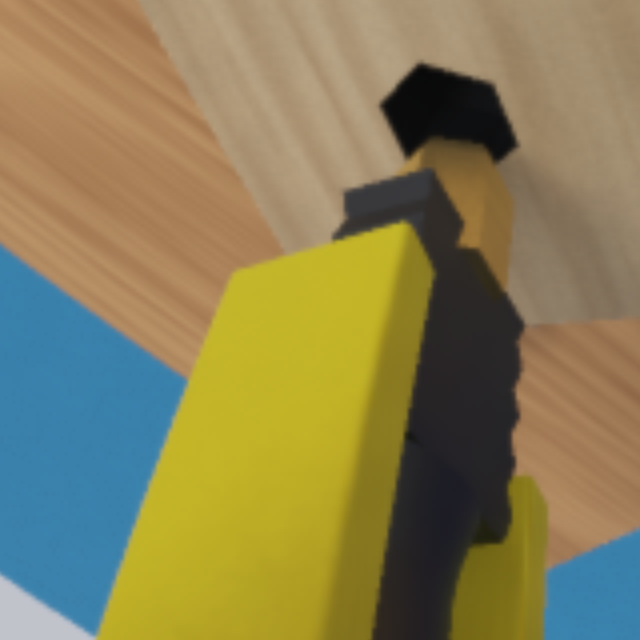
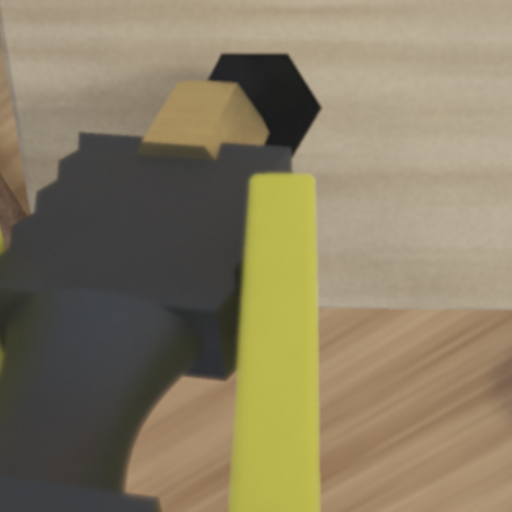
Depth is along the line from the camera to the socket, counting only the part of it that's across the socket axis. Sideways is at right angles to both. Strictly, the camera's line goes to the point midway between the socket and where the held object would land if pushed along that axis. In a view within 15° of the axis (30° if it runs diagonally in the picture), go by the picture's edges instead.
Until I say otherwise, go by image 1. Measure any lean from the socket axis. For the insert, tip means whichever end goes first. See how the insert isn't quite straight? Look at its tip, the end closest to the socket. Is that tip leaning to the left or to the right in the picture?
Left

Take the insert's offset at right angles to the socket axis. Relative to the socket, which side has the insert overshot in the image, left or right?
Right

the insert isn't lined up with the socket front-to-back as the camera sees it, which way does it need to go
forward, toward the camera

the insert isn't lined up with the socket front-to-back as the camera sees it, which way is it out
back, away from the camera
